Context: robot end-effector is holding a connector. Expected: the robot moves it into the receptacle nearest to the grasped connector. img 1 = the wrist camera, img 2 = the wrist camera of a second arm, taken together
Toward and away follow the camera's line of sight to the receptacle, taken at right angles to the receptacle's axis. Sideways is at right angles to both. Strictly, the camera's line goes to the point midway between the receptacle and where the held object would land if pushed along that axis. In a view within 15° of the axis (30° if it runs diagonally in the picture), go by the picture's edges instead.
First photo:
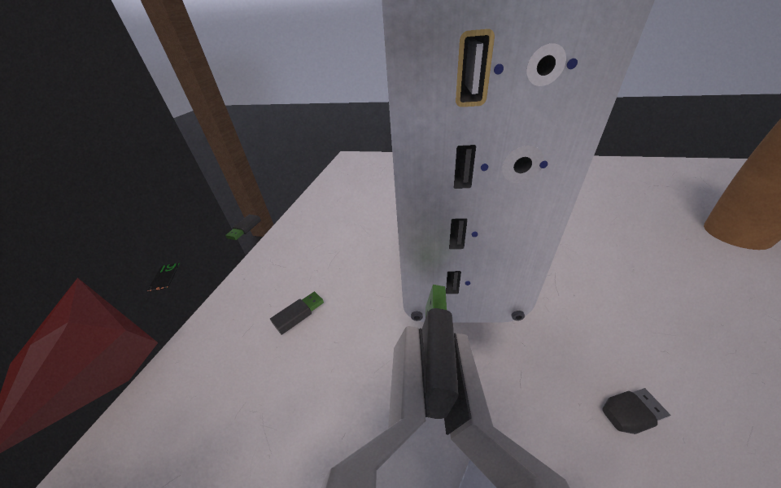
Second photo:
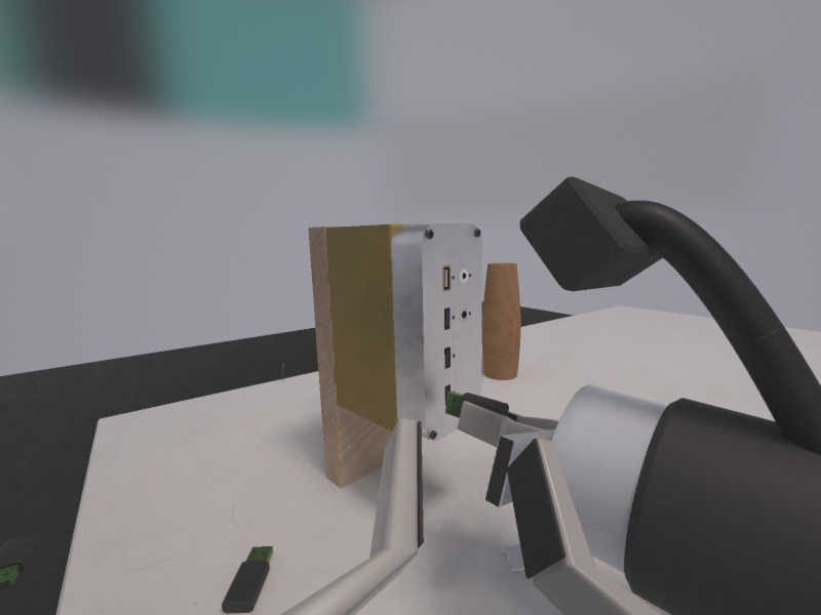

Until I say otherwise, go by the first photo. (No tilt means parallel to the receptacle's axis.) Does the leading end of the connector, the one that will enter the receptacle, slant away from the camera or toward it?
away

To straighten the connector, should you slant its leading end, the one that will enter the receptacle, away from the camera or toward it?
toward

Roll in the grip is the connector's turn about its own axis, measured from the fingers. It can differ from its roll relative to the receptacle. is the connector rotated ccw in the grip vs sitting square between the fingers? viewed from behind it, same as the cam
yes

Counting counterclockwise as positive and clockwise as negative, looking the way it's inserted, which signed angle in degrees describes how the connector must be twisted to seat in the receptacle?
11.9°

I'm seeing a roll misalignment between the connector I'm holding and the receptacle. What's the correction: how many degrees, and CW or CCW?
11.9° CCW

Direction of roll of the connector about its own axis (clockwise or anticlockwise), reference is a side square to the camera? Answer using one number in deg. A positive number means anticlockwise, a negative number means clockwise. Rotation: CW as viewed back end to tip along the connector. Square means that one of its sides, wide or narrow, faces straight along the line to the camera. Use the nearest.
-14.1

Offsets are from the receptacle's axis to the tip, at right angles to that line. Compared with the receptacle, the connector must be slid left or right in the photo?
Right

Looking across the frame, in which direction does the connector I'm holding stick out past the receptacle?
To the left.

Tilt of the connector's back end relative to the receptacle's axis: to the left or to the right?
Left

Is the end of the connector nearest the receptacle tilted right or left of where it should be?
right
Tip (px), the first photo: (435, 296)
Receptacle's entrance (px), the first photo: (453, 282)
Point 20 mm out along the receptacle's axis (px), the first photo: (460, 329)
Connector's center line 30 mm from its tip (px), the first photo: (436, 377)
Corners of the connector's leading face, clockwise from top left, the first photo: (432, 283), (445, 286), (437, 309), (425, 306)
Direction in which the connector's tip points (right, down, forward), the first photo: [0.11, -0.58, 0.80]
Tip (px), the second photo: (448, 402)
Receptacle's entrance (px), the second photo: (447, 395)
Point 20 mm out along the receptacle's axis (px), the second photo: (475, 405)
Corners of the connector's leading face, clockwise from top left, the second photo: (446, 391), (452, 391), (450, 412), (444, 413)
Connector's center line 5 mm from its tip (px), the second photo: (455, 404)
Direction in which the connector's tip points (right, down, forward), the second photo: [-0.65, -0.05, 0.75]
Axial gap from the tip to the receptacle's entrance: 6.6 mm
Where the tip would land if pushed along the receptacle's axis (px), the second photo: (439, 398)
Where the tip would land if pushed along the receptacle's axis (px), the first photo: (433, 283)
